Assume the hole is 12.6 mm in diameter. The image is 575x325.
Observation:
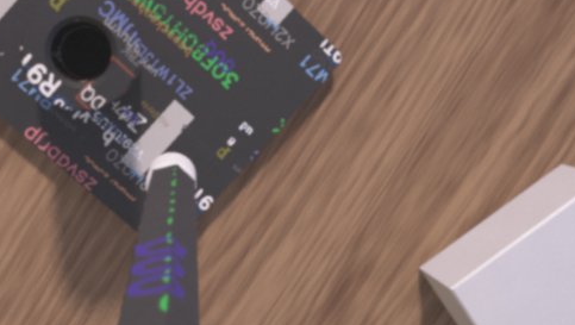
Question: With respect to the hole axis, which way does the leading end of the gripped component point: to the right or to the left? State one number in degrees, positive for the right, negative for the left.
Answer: 7.1
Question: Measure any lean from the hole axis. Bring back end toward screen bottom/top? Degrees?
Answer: Toward screen top, 5.1°
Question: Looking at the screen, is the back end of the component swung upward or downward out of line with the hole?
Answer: downward
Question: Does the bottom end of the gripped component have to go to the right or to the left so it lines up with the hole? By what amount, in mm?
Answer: Left, 18.2 mm
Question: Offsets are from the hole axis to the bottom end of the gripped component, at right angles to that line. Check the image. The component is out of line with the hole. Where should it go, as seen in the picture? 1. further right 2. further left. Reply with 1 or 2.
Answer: 2
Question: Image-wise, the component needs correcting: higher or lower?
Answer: Higher
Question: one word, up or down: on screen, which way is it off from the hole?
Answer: down
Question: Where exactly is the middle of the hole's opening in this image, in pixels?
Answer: x=81, y=52
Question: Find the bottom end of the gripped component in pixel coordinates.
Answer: x=172, y=174
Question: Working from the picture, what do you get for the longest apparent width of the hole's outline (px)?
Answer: 62 px
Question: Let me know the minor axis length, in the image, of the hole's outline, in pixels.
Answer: 61 px
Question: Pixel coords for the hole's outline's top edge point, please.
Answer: x=80, y=21
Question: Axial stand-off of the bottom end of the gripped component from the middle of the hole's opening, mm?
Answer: Unclear from nearly end-on: about 0 to 14 mm. A look from the side would settle it.
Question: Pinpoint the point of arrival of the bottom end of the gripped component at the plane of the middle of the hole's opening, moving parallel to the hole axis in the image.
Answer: x=169, y=170
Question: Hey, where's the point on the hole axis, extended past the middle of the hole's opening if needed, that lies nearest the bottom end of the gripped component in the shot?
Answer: x=79, y=52
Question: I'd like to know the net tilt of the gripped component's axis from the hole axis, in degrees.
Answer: 8.7°
